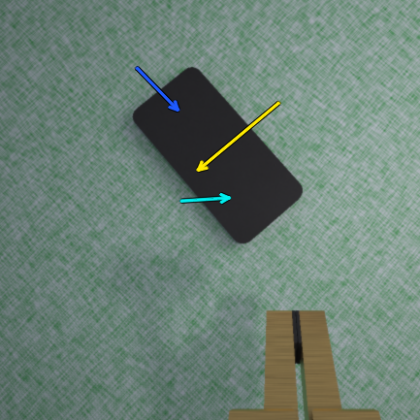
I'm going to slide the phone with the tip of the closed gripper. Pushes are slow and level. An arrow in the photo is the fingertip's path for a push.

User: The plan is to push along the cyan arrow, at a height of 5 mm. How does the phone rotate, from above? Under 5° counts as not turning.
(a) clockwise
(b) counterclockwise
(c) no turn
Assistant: b
